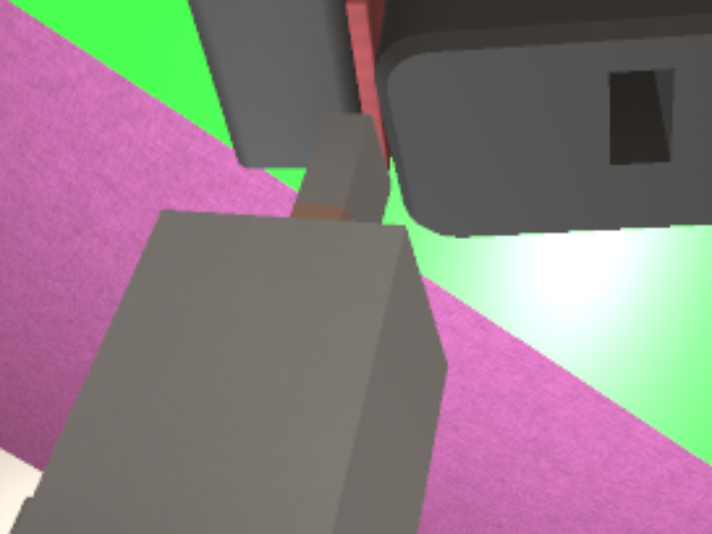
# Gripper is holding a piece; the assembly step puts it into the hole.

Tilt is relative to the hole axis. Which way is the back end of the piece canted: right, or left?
It's canted left.
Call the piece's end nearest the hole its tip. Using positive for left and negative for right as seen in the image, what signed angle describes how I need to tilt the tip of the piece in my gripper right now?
8°
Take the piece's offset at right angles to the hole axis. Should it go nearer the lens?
Yes
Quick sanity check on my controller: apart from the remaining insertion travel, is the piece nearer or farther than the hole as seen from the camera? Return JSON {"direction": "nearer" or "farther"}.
{"direction": "farther"}
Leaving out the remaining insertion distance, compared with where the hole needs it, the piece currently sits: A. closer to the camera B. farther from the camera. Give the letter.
B
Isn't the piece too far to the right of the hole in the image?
No
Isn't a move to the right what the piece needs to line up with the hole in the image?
Yes
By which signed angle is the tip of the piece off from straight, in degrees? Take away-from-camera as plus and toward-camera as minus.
-7°
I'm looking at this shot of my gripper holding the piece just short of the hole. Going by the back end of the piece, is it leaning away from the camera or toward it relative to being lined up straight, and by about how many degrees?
Away from the camera, 7°
